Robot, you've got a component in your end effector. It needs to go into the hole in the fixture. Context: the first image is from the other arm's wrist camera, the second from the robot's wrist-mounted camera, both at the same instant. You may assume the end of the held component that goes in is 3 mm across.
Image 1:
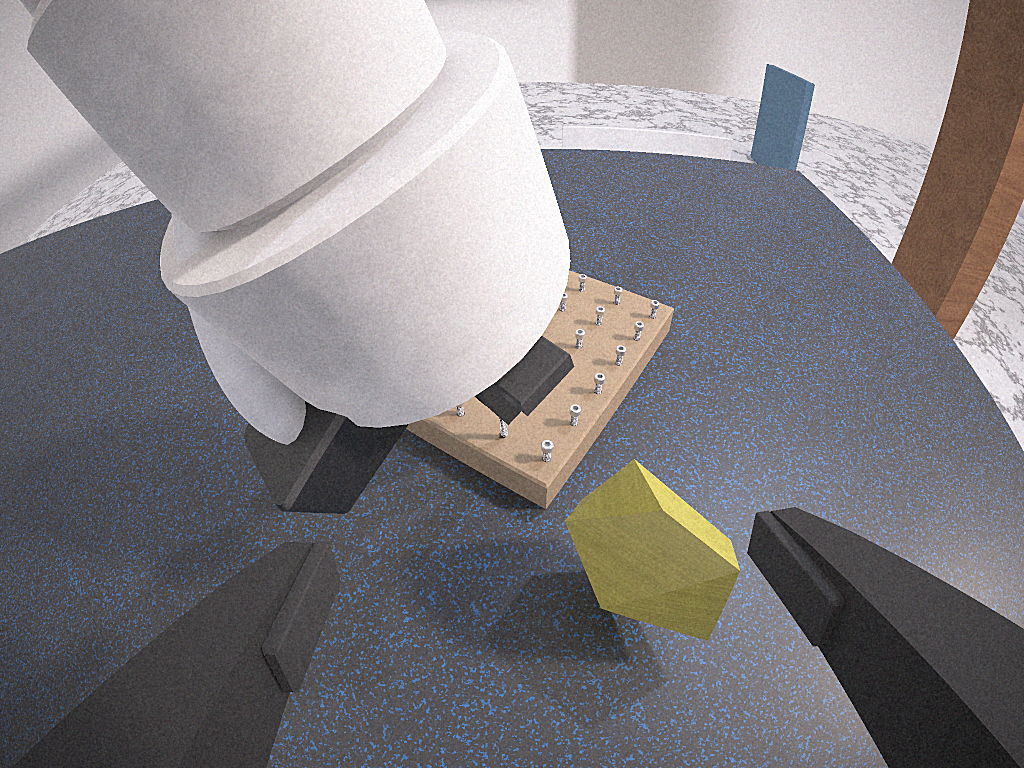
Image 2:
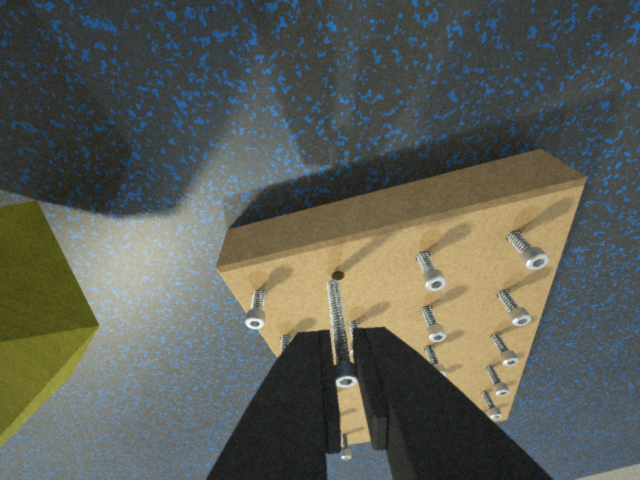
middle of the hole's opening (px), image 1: (501, 435)
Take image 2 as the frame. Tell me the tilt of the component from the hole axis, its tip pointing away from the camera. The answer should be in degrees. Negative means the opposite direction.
0.6
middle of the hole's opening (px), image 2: (338, 275)
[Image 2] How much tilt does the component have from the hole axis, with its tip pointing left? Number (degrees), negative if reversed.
0.6
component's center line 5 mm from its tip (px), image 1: (503, 426)
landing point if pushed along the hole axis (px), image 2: (332, 276)
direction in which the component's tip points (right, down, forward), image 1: [0.04, 0.68, 0.73]
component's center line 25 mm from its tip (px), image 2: (345, 380)
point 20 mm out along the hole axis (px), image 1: (499, 402)
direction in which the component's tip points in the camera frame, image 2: [-0.06, -0.61, 0.79]
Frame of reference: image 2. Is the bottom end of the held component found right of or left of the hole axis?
left
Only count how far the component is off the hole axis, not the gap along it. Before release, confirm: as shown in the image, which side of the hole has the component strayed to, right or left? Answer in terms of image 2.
Left
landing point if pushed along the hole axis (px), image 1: (504, 437)
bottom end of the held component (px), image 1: (504, 433)
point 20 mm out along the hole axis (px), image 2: (347, 345)
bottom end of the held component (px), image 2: (332, 283)
